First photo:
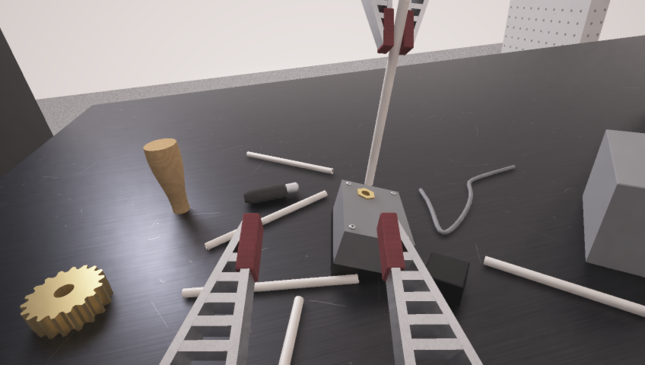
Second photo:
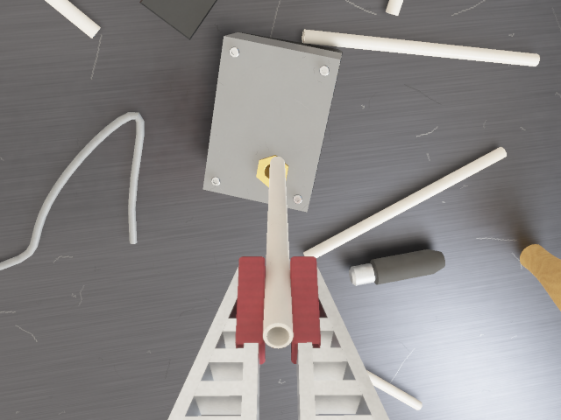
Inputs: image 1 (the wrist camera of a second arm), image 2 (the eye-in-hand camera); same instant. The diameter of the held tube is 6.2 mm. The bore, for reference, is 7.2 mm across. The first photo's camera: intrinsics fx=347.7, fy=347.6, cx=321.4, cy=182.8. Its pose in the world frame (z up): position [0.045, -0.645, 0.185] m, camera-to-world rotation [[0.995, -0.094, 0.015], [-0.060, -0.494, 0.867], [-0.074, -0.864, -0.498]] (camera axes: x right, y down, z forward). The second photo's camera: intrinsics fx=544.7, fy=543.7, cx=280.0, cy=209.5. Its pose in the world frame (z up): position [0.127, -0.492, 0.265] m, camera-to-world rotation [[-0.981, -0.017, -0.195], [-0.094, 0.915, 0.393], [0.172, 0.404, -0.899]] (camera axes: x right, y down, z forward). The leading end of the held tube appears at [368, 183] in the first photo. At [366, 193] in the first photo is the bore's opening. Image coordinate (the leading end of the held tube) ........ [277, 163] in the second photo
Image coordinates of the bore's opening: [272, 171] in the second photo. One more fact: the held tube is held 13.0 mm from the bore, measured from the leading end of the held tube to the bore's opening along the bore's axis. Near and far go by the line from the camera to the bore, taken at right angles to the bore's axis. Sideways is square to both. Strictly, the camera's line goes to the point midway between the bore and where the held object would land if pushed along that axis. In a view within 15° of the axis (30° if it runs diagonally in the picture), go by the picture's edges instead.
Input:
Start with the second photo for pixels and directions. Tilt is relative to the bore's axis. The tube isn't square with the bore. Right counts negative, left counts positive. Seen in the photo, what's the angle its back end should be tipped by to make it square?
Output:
7°
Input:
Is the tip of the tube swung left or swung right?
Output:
It's swung left.
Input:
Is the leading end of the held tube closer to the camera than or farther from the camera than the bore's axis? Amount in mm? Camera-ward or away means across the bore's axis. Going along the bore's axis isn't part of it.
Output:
closer, 9 mm
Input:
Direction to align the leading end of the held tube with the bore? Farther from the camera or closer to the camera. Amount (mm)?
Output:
farther, 9 mm
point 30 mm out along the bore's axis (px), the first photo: [377, 160]
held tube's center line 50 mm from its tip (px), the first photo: [380, 121]
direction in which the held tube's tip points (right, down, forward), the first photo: [-0.10, 0.85, 0.51]
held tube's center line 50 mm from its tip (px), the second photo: [277, 206]
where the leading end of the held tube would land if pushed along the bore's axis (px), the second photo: [281, 155]
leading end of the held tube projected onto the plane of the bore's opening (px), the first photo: [363, 197]
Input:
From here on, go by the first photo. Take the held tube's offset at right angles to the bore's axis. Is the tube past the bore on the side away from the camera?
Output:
No
